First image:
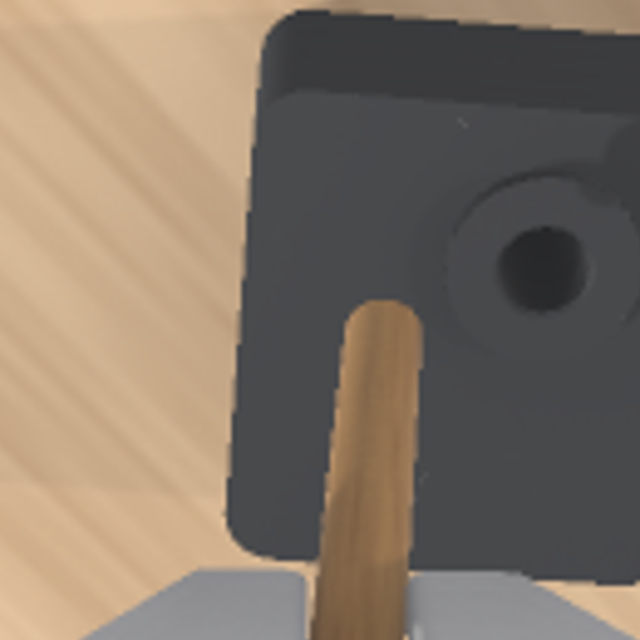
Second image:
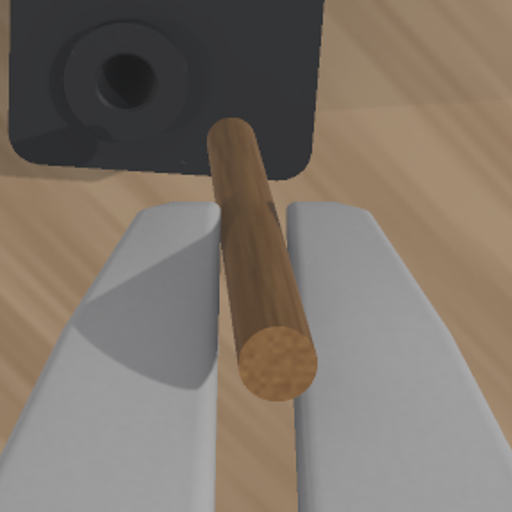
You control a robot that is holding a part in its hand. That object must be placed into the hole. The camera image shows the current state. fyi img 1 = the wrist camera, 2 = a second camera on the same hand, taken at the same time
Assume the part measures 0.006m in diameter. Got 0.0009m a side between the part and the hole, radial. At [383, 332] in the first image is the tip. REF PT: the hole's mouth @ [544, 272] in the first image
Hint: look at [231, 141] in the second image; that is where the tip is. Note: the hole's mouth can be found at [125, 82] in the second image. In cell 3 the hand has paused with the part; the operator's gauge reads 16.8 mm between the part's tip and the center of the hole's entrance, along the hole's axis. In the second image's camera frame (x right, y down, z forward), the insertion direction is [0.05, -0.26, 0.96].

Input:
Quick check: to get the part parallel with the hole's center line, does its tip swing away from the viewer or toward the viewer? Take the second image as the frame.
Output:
Toward

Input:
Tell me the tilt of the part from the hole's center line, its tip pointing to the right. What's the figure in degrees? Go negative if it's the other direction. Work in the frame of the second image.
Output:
-2.9

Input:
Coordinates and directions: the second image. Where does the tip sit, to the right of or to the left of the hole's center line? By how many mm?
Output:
Right, 14.5 mm

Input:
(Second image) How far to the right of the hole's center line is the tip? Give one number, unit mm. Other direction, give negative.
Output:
14.5
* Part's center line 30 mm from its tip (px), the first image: [363, 561]
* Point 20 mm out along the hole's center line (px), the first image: [570, 370]
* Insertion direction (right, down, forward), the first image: [0.03, -0.48, 0.88]
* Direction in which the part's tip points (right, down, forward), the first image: [0.10, -0.57, 0.81]
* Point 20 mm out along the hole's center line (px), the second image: [110, 138]
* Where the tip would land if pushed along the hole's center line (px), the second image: [232, 93]
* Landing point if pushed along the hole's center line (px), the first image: [377, 252]
